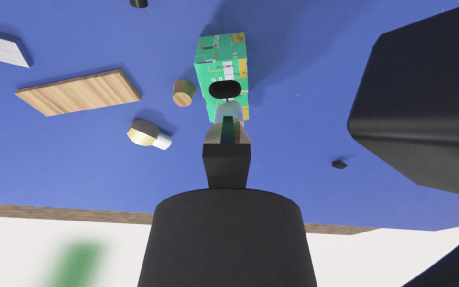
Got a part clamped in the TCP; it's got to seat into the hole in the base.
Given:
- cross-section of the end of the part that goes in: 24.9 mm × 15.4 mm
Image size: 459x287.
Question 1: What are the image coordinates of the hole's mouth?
[225, 89]
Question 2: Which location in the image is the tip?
[228, 109]
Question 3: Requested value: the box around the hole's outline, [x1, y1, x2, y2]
[209, 80, 240, 98]
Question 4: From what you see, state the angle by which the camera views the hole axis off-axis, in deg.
38
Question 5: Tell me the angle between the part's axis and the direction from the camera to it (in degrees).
44
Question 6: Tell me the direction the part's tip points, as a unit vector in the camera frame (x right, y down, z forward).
[0.00, -0.81, 0.59]
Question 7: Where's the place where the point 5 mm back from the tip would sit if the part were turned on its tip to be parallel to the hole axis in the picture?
[228, 113]
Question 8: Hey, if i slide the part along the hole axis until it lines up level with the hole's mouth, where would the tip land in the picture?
[228, 99]
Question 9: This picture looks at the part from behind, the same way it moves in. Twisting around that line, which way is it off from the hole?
Counterclockwise.
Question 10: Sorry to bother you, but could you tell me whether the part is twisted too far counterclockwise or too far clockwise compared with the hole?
Counterclockwise
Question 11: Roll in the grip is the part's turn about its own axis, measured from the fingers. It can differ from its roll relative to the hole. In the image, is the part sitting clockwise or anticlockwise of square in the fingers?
anticlockwise
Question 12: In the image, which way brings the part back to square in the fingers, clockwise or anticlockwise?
clockwise
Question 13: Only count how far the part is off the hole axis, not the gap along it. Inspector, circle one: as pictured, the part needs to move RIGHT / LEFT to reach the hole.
Left
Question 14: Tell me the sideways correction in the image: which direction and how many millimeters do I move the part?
Left, 3.2 mm
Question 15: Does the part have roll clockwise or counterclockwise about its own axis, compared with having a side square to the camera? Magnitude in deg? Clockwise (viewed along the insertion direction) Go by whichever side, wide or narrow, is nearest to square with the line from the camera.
26 degrees counterclockwise
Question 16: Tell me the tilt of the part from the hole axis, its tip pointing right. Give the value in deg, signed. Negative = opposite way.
0
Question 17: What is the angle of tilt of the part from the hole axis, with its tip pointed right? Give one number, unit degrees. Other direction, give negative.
0
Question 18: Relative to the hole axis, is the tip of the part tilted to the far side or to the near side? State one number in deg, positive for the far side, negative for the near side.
0
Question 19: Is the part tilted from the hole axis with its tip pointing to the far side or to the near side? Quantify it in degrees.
0 degrees
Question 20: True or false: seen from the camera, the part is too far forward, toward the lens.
False
